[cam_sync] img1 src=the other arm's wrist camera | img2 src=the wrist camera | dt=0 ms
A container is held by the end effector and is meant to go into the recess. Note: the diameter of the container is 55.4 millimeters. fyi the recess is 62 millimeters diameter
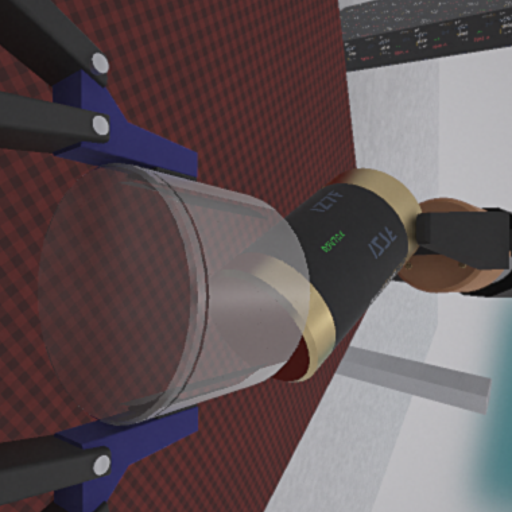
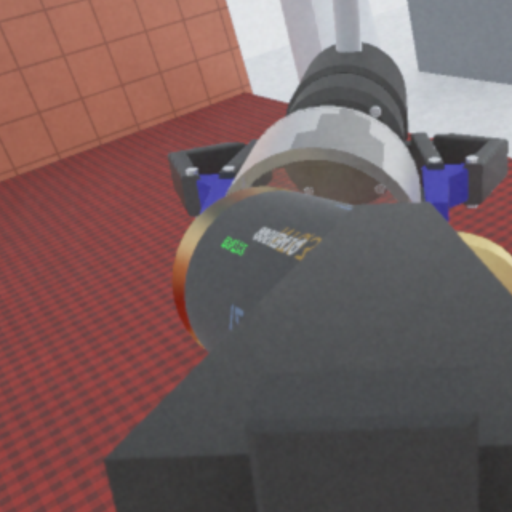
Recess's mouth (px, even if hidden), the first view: (223, 290)
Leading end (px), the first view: (254, 331)
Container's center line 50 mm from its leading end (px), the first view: (321, 265)
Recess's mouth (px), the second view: (319, 249)
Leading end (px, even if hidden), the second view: (260, 275)
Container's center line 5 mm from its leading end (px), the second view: (267, 279)
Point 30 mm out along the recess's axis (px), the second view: (310, 292)
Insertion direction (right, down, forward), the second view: [0.00, -0.47, 0.88]
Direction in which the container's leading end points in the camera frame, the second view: [-0.54, -0.21, 0.82]
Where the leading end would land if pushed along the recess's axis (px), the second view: (270, 250)
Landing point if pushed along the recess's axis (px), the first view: (224, 335)

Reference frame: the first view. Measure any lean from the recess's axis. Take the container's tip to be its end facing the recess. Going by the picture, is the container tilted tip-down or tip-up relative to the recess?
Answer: tip-down

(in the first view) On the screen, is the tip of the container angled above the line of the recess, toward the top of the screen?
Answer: No

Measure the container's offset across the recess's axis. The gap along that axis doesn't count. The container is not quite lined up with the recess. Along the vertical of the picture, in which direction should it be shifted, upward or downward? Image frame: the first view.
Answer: Upward

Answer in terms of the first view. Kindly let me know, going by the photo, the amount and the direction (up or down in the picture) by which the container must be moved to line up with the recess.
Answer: Up, 16.4 mm

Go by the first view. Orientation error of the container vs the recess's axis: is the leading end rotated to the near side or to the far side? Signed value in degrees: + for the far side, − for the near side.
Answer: 16

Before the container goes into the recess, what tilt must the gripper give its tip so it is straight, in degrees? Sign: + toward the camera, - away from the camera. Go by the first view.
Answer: +16°

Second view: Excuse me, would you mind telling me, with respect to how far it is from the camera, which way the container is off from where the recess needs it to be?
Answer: Too far from the camera
